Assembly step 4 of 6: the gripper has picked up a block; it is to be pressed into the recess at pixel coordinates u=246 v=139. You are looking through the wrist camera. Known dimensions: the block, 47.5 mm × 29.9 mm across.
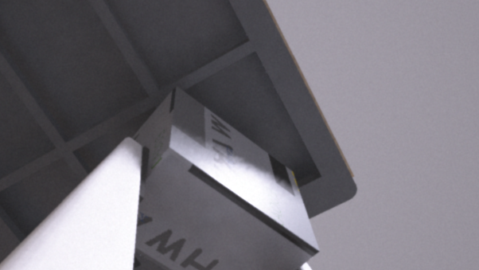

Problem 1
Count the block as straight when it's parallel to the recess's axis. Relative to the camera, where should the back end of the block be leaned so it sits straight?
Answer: Toward the camera
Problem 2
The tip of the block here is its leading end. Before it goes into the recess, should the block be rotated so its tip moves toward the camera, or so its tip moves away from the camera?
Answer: It should be rotated so its tip moves away from the camera.
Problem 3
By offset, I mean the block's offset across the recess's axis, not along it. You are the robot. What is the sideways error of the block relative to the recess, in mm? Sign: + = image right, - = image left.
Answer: -14.1 mm
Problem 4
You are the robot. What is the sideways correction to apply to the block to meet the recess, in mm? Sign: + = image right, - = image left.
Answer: +14.1 mm
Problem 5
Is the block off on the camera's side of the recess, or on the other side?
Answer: the other side
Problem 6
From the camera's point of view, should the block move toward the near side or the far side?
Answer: Toward the near side.
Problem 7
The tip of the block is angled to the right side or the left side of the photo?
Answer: It is angled to the right side.
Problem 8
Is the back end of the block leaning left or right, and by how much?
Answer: Left, 3°
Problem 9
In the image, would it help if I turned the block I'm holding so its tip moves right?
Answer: No
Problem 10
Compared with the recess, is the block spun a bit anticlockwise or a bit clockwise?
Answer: anticlockwise
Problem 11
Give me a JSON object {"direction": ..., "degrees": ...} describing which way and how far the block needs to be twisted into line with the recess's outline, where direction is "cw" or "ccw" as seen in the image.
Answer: {"direction": "cw", "degrees": 22}
